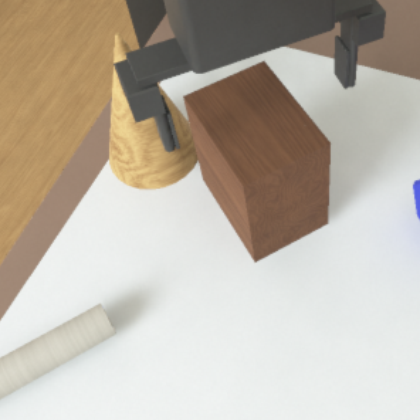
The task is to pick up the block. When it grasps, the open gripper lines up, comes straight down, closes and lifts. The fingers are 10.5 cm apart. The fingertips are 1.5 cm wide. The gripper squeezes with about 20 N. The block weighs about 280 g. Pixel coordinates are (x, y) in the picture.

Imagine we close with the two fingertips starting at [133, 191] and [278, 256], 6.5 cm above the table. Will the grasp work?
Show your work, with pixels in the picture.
Way in: clear.
Between the pads: nothing. They close 1.0 cm to the side of it.
Answer: No.
